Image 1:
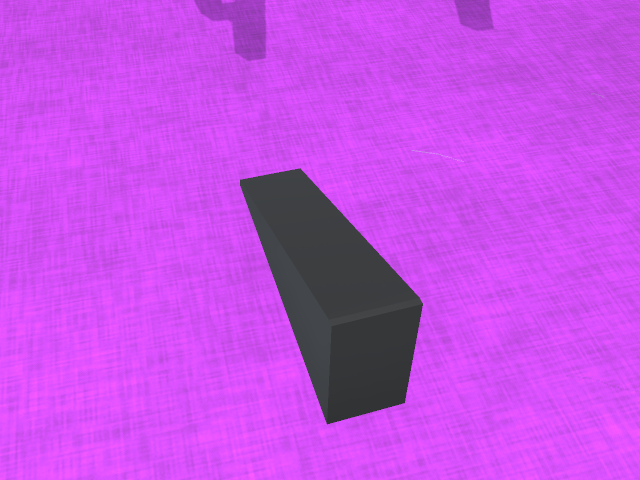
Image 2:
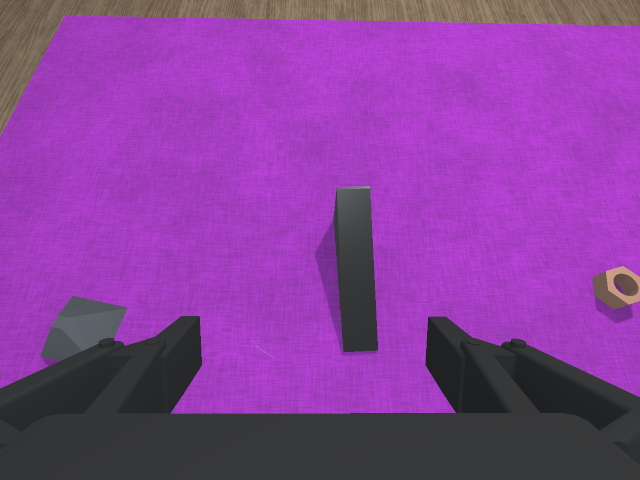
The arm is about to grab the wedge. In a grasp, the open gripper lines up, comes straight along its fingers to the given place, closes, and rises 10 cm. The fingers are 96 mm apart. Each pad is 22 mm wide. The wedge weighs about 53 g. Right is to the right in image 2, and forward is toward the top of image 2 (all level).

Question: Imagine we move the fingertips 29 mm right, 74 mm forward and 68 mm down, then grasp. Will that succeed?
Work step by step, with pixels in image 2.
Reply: Open fingertips: [288, 249] and [425, 250]
Their height above the table: 26 mm
Way in: clear.
The fingers overlap it by 6 mm from their tips.
Width at the pads: 23 mm
Once gripped, the pads press on it head-on.
Weight: about 53 g
Center of mass: [353, 252]
The pads can hold that.
Answer: Yes.
